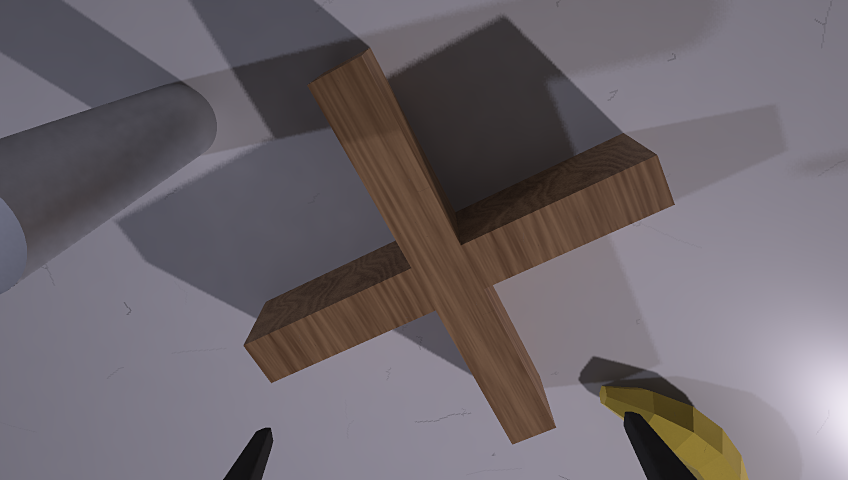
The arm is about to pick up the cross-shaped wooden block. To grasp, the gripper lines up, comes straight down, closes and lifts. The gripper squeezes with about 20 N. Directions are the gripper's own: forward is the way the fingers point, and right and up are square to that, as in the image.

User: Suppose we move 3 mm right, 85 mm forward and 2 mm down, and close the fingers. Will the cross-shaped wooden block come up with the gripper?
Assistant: Yes.

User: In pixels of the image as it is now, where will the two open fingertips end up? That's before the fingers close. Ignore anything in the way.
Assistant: (333, 280) and (556, 269)

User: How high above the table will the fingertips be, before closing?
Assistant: 29 mm

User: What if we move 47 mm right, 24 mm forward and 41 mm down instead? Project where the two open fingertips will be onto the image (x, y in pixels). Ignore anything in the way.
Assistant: (463, 475) and (740, 463)

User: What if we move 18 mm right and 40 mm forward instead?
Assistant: (363, 339) and (640, 326)

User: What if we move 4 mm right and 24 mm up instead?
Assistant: (273, 350) and (651, 333)

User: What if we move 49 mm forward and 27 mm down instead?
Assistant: (319, 394) and (569, 382)

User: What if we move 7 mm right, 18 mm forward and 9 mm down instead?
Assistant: (319, 411) and (626, 398)

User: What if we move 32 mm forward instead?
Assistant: (298, 358) and (588, 345)
